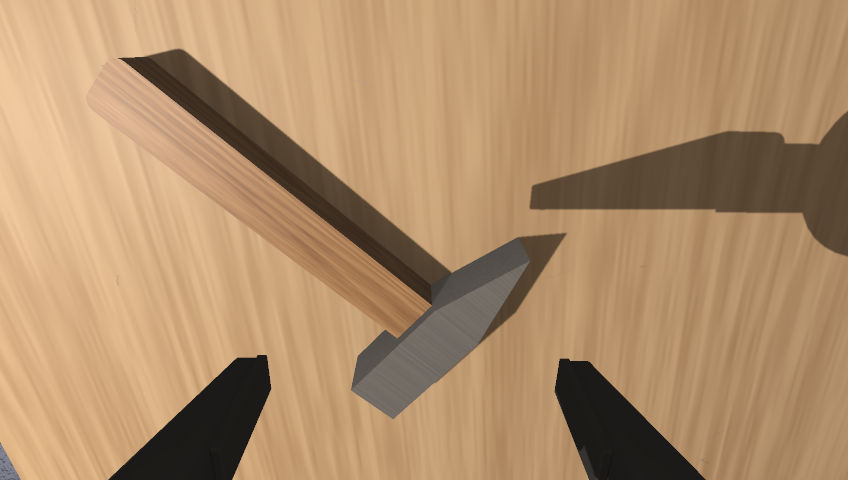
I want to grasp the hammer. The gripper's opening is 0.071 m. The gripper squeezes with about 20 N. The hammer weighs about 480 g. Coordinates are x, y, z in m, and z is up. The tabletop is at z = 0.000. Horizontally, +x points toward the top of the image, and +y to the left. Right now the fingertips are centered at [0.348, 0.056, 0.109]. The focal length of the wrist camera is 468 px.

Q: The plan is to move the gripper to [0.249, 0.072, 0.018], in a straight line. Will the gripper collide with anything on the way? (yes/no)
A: no
